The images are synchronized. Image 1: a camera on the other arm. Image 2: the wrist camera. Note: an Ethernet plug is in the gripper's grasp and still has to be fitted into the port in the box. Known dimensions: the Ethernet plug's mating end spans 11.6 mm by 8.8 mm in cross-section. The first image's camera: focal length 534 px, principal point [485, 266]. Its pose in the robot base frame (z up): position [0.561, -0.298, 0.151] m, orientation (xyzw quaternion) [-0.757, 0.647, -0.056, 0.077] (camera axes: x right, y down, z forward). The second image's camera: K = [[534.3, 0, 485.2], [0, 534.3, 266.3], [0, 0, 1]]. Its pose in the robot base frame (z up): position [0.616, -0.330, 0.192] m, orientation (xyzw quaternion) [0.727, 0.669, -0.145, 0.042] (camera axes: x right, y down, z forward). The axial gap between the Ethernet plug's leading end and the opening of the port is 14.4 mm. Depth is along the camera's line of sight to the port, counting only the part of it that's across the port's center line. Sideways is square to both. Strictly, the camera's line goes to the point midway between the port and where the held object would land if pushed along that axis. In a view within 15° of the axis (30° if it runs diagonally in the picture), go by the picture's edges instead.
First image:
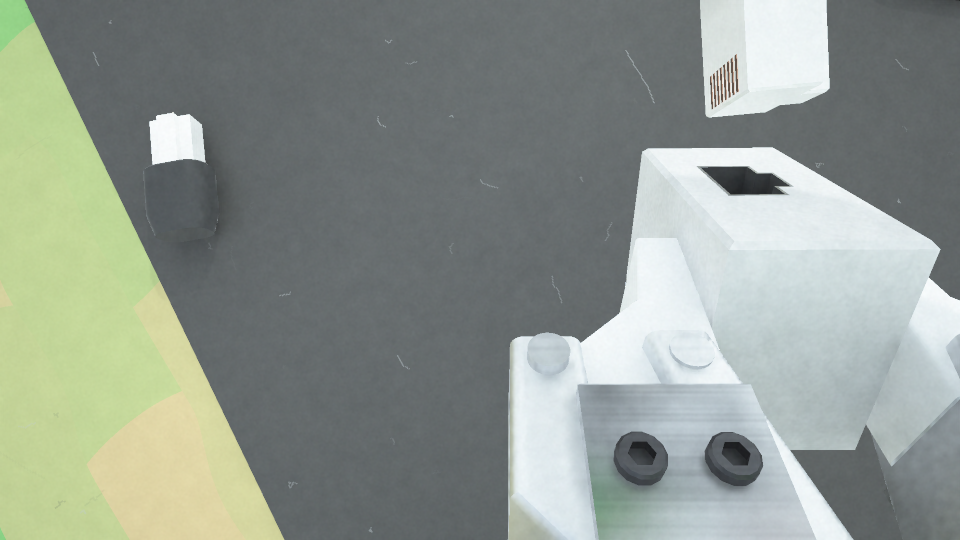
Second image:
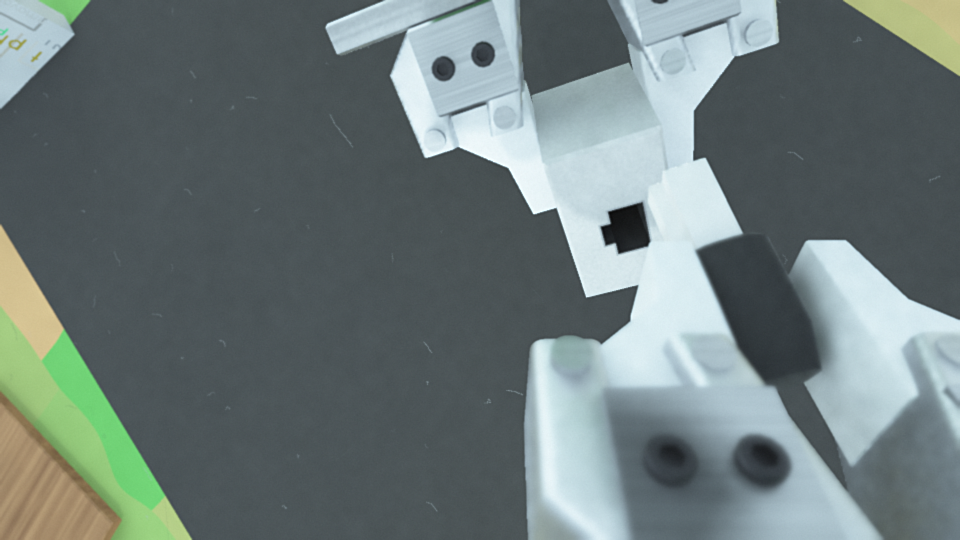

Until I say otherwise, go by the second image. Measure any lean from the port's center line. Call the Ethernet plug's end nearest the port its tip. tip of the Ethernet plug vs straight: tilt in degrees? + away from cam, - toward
-25°

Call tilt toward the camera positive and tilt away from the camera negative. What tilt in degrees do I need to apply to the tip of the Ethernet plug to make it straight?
-25°

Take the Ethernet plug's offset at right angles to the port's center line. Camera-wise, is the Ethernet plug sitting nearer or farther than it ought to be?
nearer

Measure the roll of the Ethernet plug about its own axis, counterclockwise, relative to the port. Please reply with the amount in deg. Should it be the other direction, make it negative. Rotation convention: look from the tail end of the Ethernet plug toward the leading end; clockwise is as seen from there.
-3

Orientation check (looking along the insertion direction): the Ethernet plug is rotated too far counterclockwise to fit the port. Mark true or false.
False
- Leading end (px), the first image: [758, 103]
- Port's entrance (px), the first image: [739, 179]
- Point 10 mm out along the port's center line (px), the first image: [754, 108]
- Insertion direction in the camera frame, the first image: [0.01, 0.88, 0.47]
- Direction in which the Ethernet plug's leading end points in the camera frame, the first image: [0.08, 1.00, 0.06]
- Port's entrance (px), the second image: [630, 228]
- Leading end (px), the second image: [680, 183]
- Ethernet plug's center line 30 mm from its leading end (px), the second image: [759, 354]
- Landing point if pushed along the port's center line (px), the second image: [659, 140]
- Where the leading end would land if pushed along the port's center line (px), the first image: [729, 233]

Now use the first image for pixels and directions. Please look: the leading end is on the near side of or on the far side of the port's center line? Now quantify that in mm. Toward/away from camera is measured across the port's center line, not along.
Near side, 20.7 mm

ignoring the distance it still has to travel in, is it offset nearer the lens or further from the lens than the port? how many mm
nearer the lens, 20.7 mm
